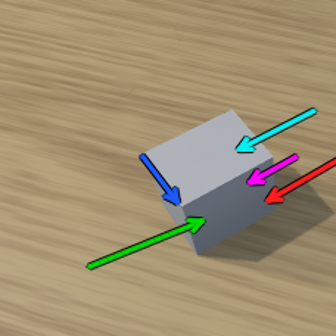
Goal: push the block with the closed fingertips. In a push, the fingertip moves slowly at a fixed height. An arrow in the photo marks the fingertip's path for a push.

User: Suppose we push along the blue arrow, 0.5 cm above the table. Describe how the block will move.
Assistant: It slides, and turns counterclockwise by about 35° (seen from above).
